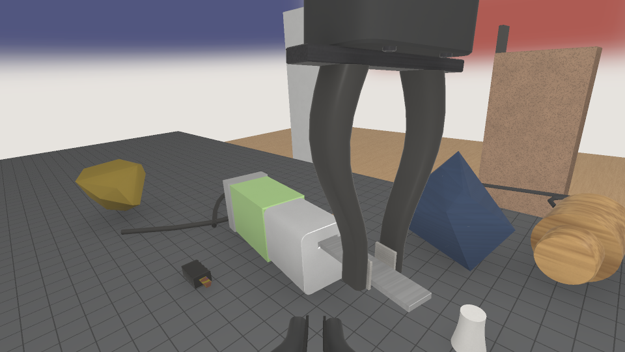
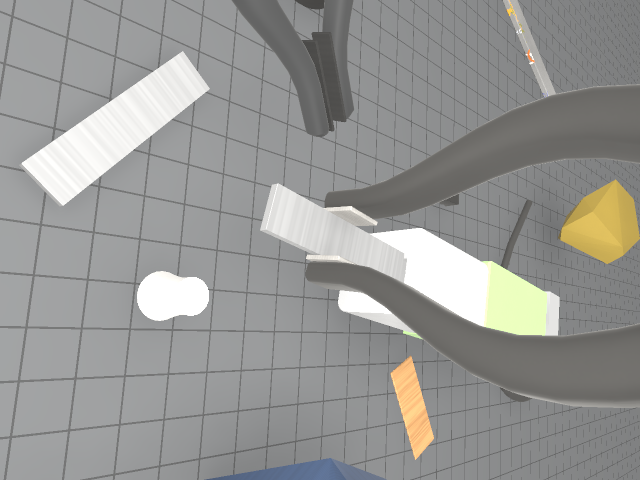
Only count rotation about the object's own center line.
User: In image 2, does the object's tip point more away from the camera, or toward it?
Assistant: away
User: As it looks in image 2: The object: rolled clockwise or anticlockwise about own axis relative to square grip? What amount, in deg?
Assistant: 3.1 degrees anticlockwise
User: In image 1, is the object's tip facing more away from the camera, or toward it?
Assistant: away
